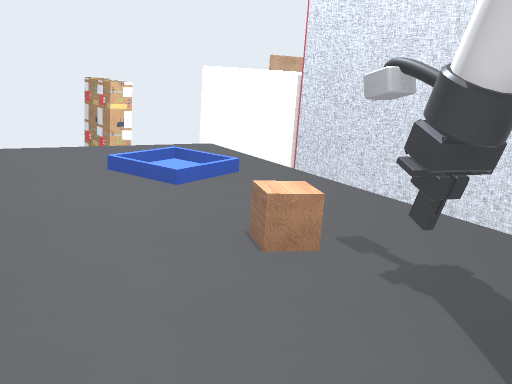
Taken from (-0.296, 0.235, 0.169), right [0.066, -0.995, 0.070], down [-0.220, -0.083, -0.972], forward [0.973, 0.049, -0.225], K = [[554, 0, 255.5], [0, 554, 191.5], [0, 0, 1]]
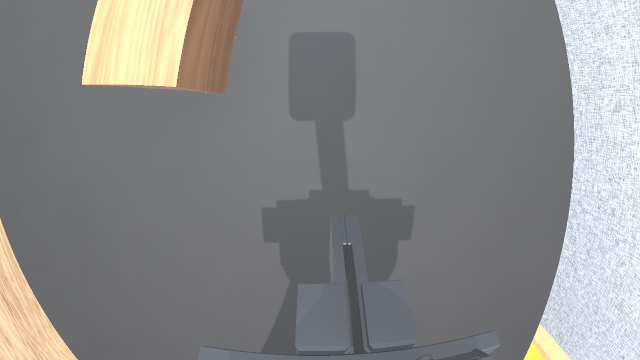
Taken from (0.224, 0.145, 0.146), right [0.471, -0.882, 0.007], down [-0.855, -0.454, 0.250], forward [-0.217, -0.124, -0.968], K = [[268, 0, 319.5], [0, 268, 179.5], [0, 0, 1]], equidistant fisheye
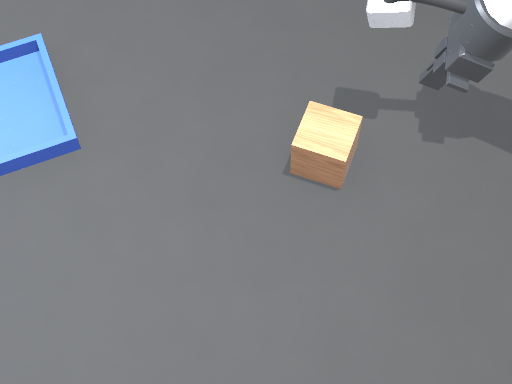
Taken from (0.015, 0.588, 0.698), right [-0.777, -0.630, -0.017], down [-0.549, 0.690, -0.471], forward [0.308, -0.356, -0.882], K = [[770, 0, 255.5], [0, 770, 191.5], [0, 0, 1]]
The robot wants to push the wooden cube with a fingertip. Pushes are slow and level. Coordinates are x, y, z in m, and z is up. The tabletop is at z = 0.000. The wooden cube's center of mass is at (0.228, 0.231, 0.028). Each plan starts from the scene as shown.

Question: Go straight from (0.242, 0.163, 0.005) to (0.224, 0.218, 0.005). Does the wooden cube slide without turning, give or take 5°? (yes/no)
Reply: no

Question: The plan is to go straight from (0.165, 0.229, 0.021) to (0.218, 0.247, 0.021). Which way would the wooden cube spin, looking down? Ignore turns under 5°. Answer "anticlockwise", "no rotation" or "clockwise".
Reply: clockwise
